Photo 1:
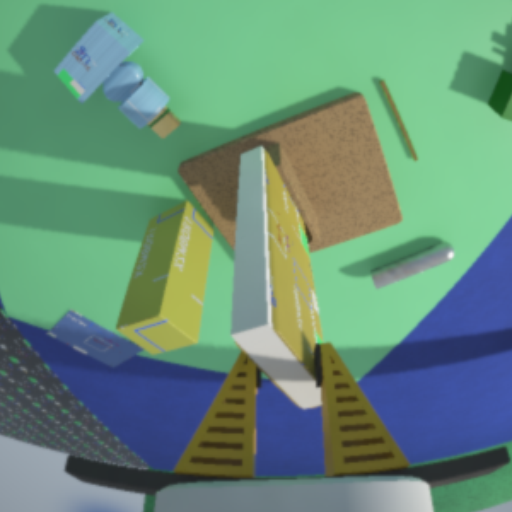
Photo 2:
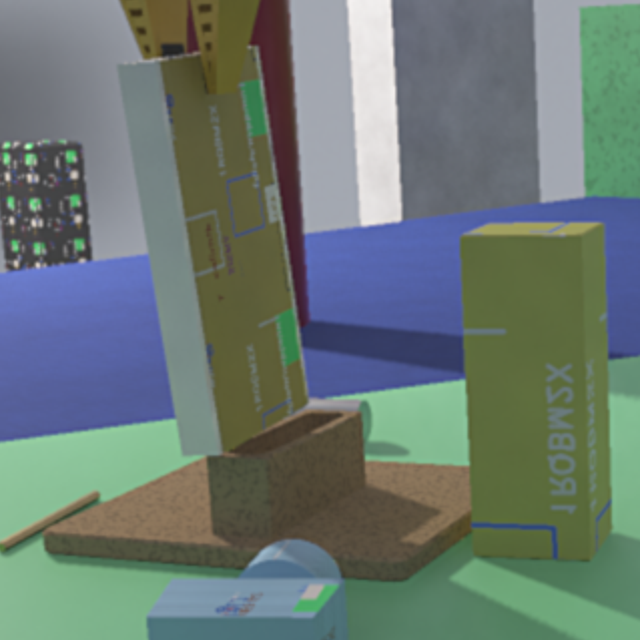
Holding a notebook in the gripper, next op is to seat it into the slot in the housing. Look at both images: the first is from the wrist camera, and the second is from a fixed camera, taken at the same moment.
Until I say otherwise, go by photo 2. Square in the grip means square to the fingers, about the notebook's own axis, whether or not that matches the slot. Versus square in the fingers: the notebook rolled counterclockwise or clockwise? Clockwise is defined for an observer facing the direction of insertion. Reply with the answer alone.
Counterclockwise
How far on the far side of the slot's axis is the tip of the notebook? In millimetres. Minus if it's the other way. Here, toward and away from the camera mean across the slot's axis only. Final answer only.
-16.7
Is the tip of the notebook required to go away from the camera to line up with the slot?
Yes
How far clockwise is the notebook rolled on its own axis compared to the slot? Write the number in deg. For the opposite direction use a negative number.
0
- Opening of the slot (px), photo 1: [286, 213]
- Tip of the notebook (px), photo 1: [275, 193]
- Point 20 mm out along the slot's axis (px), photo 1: [288, 237]
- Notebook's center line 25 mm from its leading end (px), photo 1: [277, 222]
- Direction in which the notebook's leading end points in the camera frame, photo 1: [-0.04, -0.53, 0.84]
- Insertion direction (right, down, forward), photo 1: [-0.01, -0.60, 0.80]
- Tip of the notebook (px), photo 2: [249, 427]
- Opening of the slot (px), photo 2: [287, 432]
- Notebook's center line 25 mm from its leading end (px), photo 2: [236, 344]
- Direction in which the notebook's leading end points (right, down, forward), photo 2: [0.11, 0.96, 0.24]
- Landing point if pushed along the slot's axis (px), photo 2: [251, 447]
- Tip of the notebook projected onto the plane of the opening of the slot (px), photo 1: [274, 186]
